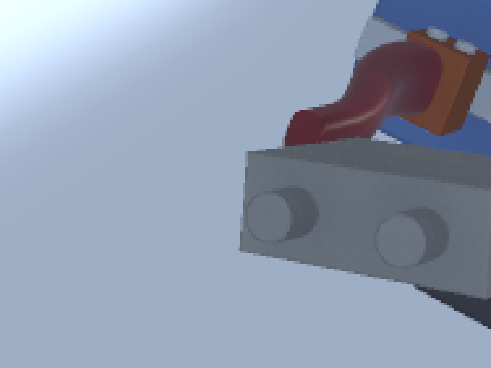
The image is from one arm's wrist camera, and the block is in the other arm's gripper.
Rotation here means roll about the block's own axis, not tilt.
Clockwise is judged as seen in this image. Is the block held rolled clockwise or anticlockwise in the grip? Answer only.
anticlockwise
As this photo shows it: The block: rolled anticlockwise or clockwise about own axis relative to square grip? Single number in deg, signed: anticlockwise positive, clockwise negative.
+19
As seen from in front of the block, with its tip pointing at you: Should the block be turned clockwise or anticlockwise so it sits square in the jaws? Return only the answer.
clockwise
